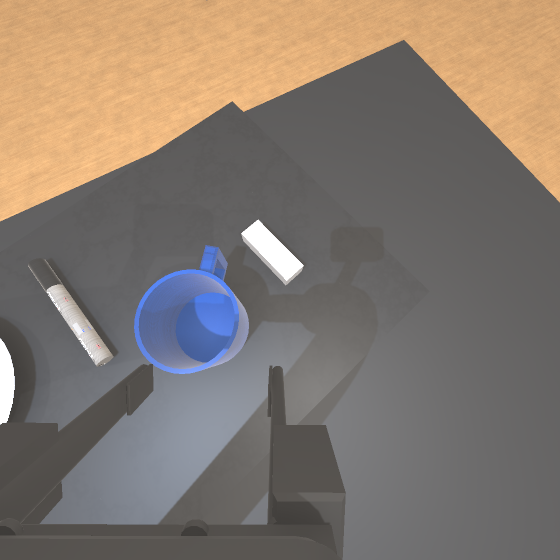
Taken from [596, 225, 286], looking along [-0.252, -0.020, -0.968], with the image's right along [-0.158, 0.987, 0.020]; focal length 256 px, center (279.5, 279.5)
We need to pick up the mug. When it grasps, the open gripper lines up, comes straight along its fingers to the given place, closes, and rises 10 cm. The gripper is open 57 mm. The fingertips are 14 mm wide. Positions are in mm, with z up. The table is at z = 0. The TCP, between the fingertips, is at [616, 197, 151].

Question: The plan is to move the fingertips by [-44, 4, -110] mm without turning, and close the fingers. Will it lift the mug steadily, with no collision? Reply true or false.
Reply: true

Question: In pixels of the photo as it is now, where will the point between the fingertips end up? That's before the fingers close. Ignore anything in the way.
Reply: [253, 316]

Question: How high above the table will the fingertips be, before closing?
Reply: 41 mm

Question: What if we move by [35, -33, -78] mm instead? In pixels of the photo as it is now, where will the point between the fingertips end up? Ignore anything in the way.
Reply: [182, 406]

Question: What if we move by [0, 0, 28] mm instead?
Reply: [194, 386]

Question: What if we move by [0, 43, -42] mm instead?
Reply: [291, 381]

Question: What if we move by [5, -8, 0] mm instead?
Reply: [192, 386]

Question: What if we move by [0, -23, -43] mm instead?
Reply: [192, 364]

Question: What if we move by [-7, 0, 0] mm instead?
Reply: [214, 362]

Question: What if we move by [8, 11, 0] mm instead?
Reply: [230, 399]

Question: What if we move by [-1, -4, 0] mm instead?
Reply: [204, 374]
